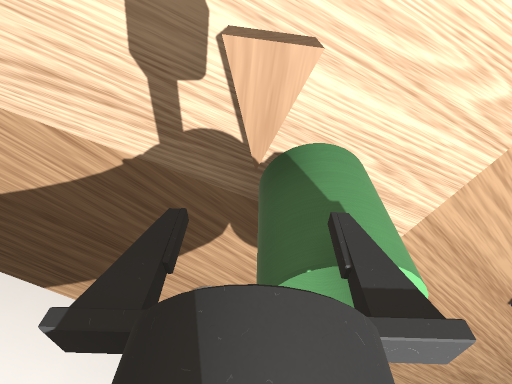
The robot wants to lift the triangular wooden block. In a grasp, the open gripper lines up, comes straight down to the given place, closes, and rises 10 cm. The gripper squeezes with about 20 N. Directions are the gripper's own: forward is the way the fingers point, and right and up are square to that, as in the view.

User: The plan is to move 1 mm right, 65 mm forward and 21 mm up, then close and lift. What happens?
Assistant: It's held firmly, and lifts cleanly.

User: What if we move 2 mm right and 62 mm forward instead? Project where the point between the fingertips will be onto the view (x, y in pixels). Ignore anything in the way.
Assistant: (263, 143)

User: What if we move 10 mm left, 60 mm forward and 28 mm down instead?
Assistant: (243, 181)

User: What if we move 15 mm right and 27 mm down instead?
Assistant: (289, 256)

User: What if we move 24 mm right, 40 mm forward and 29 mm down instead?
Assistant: (298, 204)
